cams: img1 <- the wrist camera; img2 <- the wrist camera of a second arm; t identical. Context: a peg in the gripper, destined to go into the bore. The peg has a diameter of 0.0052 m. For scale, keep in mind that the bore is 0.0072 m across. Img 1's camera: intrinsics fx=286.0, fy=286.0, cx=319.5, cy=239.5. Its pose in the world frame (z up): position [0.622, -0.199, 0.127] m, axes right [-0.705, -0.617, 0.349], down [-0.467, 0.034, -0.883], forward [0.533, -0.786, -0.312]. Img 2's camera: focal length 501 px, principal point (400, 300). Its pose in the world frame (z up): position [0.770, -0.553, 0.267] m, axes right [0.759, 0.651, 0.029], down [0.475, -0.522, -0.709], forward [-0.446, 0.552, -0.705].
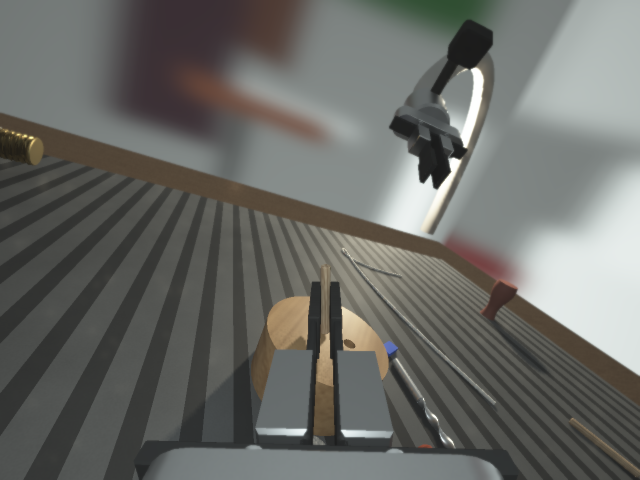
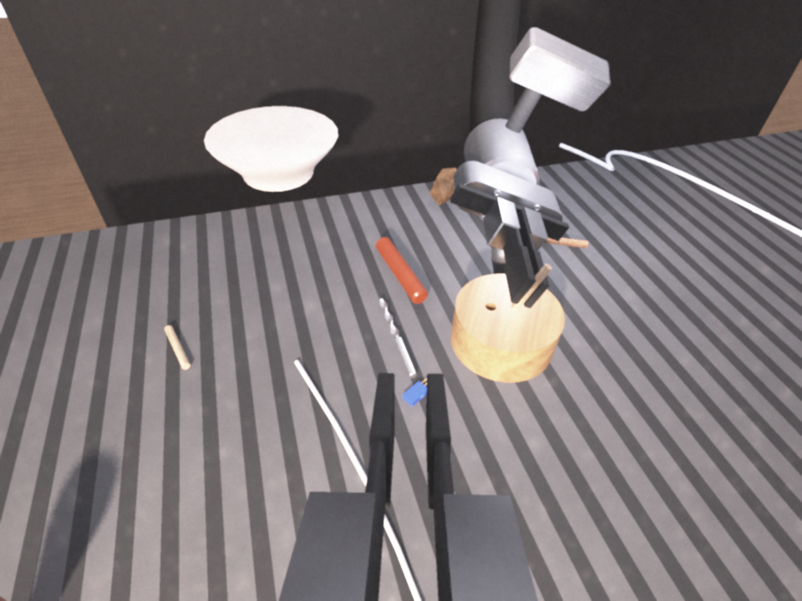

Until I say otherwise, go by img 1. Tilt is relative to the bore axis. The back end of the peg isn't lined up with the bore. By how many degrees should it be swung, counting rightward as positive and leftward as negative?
+19°
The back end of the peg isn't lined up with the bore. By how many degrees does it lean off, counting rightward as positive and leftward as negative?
-19°
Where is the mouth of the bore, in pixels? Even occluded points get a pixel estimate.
(349, 343)
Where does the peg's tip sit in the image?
(325, 331)
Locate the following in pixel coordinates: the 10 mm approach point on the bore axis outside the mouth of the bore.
(356, 329)
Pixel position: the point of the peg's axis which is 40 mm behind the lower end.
(325, 266)
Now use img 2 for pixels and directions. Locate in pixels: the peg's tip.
(513, 309)
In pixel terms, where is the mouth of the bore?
(490, 306)
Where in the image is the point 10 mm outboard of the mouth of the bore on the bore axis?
(493, 296)
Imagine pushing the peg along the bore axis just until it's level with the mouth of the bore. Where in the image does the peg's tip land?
(513, 309)
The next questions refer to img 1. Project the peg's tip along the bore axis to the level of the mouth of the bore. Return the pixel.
(324, 333)
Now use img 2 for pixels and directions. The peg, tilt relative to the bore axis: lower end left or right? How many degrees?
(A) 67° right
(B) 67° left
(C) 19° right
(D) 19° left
D
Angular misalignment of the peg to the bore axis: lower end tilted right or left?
Left
